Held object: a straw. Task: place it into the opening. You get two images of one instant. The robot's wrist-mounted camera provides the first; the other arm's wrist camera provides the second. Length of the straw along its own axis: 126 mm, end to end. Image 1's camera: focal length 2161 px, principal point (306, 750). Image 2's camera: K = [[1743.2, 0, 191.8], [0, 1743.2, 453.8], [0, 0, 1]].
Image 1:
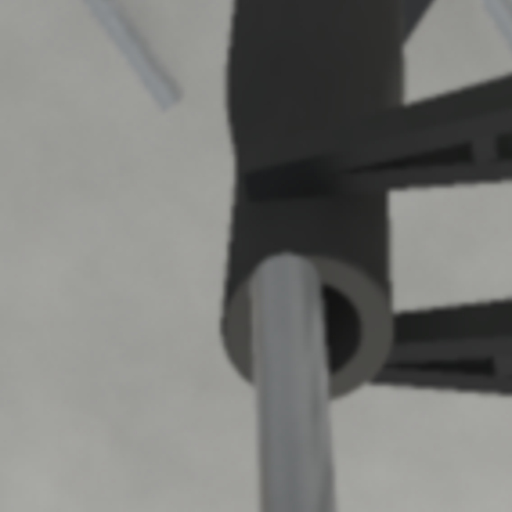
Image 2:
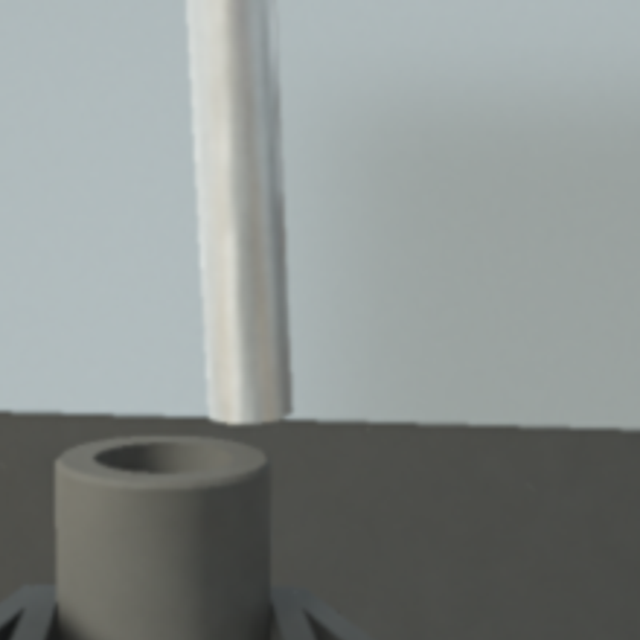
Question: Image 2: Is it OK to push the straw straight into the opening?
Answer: No. Tilt the straw's back end 3 deg right and 3 deg farther from the camera, pivoting on its tip. Shift the straw 6.4 mm left. Then push it straight in.
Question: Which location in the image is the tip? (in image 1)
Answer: (285, 285)
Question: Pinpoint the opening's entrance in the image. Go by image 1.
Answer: (306, 331)
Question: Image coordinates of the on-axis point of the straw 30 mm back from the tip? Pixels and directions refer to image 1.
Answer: (296, 483)
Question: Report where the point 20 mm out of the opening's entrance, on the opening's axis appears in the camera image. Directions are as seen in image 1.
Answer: (302, 447)
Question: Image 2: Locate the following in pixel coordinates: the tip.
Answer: (251, 412)
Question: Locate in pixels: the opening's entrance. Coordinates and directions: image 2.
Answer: (163, 457)
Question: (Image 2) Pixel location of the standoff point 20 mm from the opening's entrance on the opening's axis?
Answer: (162, 182)
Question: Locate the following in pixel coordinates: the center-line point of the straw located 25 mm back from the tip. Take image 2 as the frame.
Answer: (234, 65)
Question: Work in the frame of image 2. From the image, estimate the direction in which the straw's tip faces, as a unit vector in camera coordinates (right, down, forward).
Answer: [0.05, 0.96, 0.27]
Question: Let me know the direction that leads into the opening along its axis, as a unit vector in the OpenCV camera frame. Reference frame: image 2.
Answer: [0.00, 0.98, 0.22]
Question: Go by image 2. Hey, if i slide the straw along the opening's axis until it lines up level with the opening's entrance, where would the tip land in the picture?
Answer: (250, 454)
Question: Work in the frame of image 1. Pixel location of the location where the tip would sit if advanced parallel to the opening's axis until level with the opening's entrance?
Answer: (286, 268)
